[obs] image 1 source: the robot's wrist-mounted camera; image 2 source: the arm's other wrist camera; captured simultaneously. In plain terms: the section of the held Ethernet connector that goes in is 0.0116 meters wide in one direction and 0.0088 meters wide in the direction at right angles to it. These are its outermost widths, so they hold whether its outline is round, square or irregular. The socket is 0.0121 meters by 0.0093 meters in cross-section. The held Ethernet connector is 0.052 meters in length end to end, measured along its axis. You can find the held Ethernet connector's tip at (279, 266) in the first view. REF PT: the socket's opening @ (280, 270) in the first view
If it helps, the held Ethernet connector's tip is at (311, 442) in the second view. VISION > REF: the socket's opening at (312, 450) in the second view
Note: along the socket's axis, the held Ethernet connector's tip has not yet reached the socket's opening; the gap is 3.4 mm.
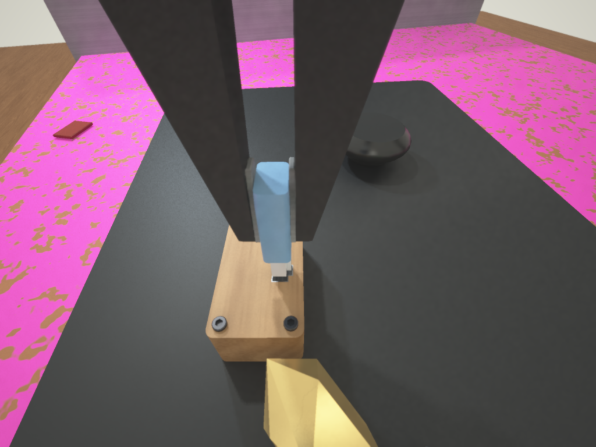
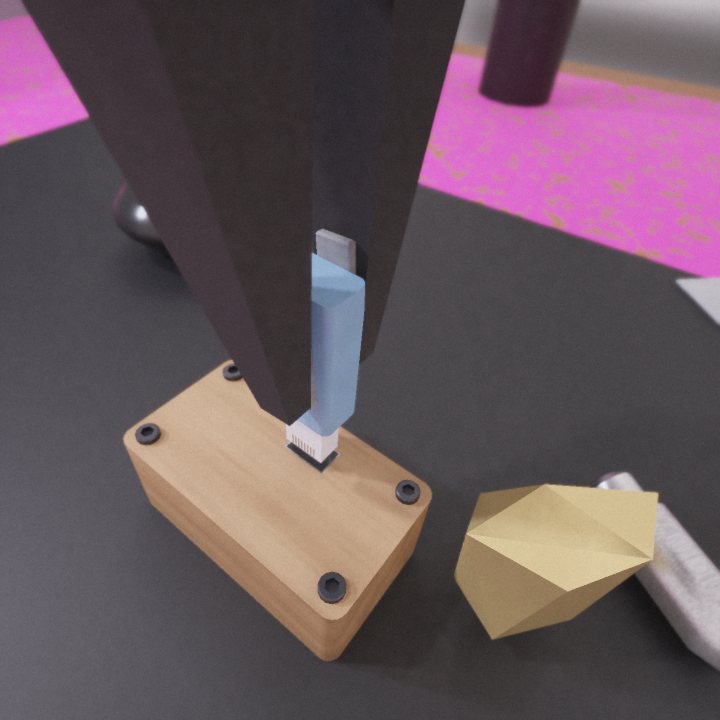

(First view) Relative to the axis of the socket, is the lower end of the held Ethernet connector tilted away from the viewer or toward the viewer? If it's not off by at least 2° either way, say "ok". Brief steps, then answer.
If it were straight, the held Ethernet connector would be seen about 34° from end-on
It's seen about 34° from end-on
Its back end leans 34 - 34 = 0°
So: ok
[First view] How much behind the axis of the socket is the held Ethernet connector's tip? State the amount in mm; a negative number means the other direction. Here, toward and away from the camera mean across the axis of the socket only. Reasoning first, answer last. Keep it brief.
The first view: lower end at (279, 266), socket at (280, 270)
The second view: lower end at (311, 442), socket at (312, 450)
Let g be the gap along the axis, d the offset away from the first view's camera, and s the offset to the right in the first view
s ≈ -0.1 mm
In the first view it looks 2.0 mm out along the axis: 0.55 g + 0.83 d = 2.0
In the second view it looks -0.2 mm across the axis (right is positive): -0.83 d + 0.56 s = -0.2
Solving: g = 3.4 mm, d = 0.2 mm
So: 0.2
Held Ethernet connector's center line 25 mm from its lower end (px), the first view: (276, 231)
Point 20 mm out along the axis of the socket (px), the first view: (278, 244)
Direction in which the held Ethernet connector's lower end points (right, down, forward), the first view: [0.00, 0.68, 0.73]
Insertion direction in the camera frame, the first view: [0.00, 0.68, 0.73]
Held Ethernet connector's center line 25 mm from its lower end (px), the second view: (312, 377)
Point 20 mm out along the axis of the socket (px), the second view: (313, 401)
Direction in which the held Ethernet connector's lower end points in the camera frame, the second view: [-0.07, 0.71, 0.70]
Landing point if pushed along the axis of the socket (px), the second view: (311, 450)
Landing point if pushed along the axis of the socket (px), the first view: (280, 270)
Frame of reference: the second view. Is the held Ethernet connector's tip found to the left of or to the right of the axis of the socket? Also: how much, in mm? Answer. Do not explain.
0.2 mm left
